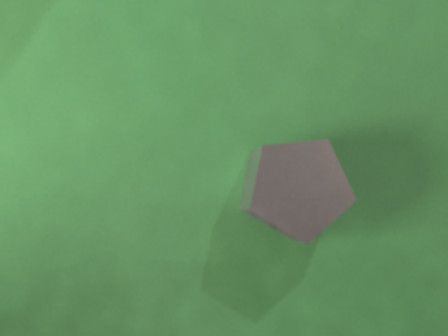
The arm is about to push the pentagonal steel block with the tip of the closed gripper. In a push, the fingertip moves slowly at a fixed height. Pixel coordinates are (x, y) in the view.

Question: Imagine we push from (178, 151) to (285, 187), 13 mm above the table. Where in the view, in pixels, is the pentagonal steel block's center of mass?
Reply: (292, 187)

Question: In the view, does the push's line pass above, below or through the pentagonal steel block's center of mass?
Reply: Through it

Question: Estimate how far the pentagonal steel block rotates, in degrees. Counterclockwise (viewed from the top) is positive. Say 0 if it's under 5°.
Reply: 0
